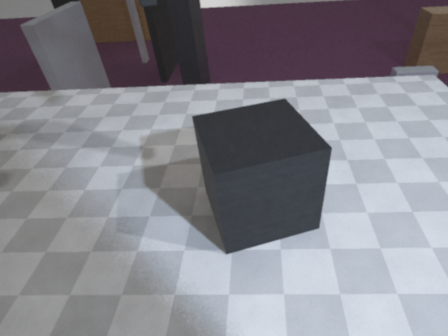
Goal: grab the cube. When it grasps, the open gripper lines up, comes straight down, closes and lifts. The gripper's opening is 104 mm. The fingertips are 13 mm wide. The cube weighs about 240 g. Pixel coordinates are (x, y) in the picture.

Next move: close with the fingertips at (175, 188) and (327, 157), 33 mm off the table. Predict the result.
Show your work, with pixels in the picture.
Way in: clear.
The fingers overlap it by 31 mm from their tips.
Width at the pads: 64 mm
Once gripped, the pads press on it head-on.
Weight: about 240 g
Center of mass: (256, 173), 1 mm horizontally from the middle of where it's gripped
The pads can hold that.
Answer: It's held firmly, and lifts cleanly.
